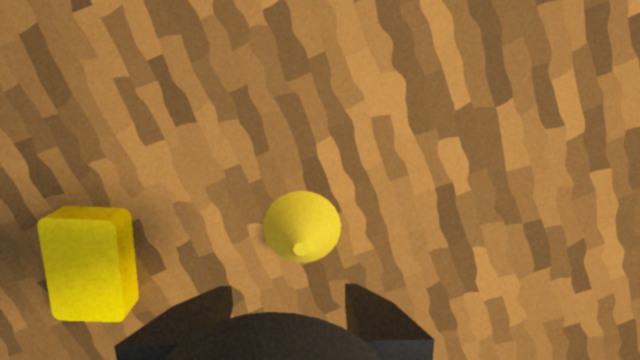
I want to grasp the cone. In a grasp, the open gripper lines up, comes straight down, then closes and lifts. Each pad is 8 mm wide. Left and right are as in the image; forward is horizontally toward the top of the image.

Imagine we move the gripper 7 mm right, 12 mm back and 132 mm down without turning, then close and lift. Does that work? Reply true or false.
false

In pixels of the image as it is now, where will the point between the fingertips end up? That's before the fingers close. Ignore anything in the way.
(309, 204)

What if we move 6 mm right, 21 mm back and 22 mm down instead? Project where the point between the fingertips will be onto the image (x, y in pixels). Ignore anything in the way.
(306, 305)

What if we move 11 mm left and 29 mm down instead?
(268, 258)

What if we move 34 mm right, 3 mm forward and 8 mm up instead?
(382, 298)

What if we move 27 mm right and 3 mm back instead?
(360, 300)

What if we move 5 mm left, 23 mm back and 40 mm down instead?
(284, 288)

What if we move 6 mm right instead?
(304, 294)

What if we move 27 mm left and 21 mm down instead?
(230, 267)

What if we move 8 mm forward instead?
(288, 275)
